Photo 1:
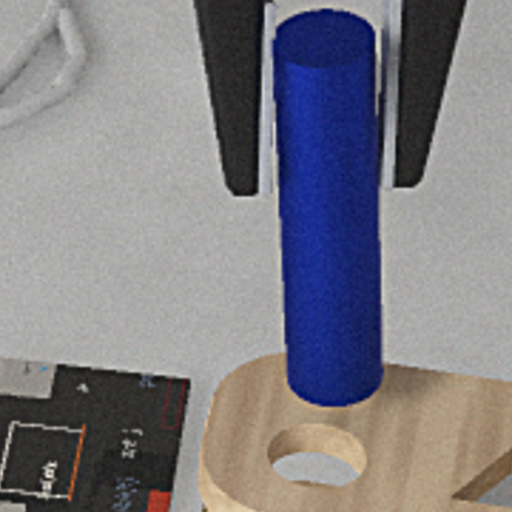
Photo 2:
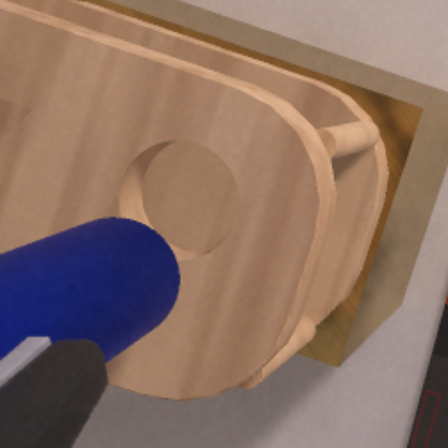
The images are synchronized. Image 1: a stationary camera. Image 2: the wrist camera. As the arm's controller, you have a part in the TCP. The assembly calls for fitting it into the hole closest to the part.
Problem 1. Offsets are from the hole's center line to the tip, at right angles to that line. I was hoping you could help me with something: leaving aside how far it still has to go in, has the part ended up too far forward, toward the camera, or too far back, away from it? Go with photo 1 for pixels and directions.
back
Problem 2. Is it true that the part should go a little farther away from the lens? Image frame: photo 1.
No
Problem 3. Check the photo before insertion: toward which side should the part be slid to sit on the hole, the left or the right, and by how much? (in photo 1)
The left, 2 mm
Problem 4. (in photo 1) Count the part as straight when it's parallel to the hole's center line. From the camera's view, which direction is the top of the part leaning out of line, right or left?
Left
